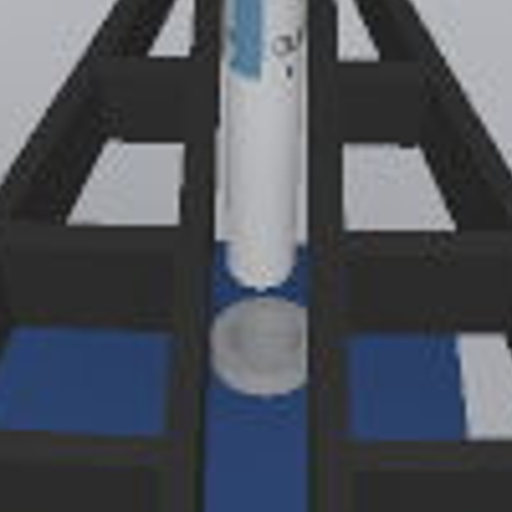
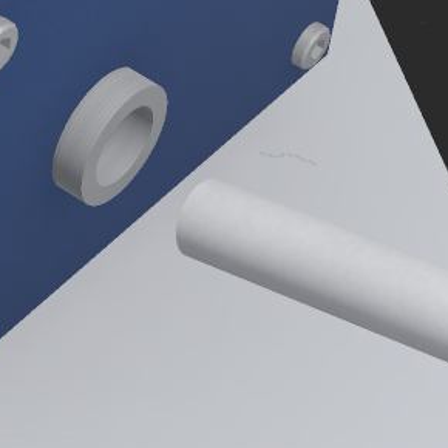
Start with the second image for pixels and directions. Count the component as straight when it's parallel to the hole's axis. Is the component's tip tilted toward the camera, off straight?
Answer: No.
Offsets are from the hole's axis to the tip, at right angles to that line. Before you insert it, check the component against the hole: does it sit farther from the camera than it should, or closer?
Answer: Farther
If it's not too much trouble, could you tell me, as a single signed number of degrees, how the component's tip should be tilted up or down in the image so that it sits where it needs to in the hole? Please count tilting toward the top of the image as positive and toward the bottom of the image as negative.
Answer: +8.8°
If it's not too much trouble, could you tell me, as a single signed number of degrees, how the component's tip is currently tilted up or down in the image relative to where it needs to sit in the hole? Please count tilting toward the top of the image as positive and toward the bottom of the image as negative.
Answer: -8.8°
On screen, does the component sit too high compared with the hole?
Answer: No
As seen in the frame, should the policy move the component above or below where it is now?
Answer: Above
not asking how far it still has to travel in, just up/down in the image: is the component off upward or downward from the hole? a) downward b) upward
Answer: a
